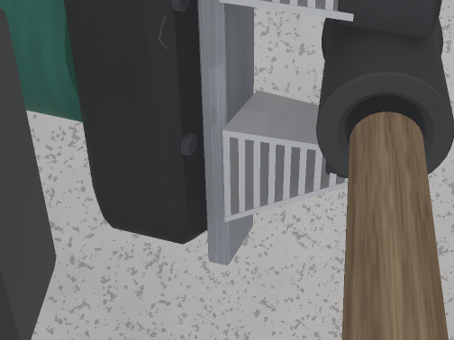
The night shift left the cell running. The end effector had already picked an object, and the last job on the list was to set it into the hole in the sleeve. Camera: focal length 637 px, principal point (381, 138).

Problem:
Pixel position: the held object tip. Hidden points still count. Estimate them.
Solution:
(386, 138)
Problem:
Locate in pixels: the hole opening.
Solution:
(385, 134)
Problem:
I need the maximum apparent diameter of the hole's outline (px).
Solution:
82
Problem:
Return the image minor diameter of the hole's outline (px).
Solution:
68
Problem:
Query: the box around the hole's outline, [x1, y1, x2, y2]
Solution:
[344, 99, 426, 167]
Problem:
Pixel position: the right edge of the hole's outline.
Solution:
(426, 132)
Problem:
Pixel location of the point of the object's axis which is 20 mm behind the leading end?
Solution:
(389, 211)
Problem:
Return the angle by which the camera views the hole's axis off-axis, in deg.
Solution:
34
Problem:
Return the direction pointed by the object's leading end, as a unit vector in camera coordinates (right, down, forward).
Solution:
[-0.02, -0.57, 0.82]
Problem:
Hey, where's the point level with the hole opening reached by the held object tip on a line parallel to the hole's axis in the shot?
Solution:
(385, 120)
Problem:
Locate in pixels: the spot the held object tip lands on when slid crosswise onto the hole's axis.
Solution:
(386, 152)
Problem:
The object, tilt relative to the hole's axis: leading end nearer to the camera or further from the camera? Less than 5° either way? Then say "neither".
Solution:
neither
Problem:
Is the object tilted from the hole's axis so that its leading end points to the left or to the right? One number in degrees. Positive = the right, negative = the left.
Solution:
0
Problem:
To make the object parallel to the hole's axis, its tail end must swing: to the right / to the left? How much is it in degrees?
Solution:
0°
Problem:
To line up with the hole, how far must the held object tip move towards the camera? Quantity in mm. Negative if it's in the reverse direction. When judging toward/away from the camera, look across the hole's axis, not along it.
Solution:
-3.1
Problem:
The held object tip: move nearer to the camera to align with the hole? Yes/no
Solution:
no
